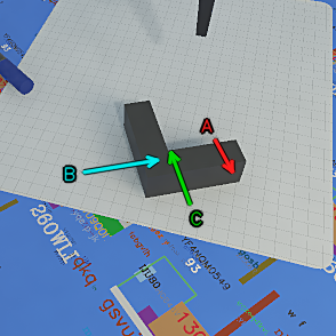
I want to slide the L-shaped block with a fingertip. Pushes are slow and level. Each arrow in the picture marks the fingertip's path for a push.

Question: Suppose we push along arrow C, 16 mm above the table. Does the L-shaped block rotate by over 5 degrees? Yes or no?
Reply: No
